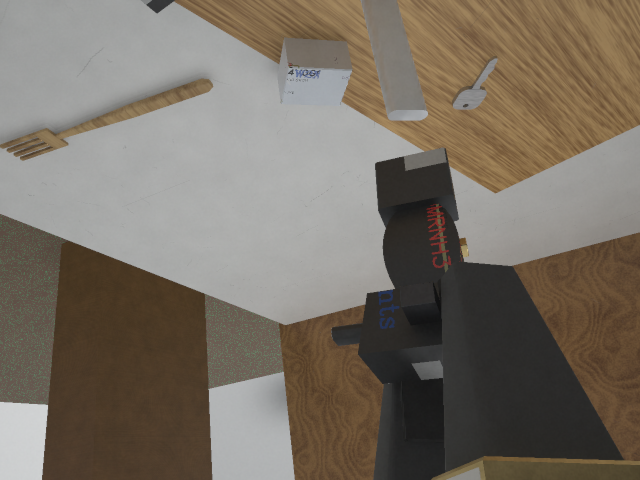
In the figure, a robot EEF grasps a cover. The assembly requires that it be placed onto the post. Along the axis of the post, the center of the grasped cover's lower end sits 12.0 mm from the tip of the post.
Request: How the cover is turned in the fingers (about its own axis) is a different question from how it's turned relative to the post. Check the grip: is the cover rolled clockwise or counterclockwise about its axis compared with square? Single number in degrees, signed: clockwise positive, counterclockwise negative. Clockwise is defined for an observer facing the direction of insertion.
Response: -28.5

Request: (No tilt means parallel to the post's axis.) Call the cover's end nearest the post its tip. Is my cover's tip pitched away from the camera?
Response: Yes.

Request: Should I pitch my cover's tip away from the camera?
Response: No.

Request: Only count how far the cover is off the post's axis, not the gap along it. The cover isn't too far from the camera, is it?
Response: Yes, it is.

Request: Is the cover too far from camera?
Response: Yes

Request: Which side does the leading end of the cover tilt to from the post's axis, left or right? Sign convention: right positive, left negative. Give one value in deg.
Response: 5.1

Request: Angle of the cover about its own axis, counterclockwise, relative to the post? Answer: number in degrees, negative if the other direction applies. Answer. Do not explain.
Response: 28.5

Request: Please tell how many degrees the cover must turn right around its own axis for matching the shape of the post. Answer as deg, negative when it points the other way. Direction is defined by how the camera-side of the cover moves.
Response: 28.5
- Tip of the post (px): [407, 115]
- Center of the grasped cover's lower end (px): [413, 168]
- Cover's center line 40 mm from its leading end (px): [432, 328]
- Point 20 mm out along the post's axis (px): [426, 188]
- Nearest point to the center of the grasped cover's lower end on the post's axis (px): [418, 157]
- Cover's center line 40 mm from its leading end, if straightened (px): [454, 335]
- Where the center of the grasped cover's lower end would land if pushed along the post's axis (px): [403, 126]
